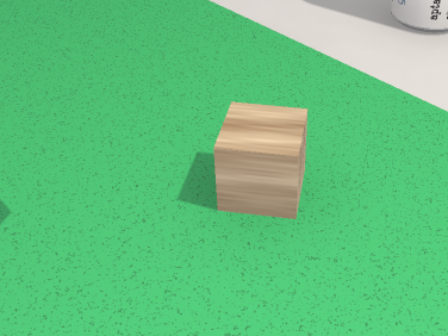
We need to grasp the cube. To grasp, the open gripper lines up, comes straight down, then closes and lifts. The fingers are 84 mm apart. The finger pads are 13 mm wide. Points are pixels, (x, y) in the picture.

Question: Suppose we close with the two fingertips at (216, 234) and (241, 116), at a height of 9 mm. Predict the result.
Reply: It's held firmly, and lifts cleanly.
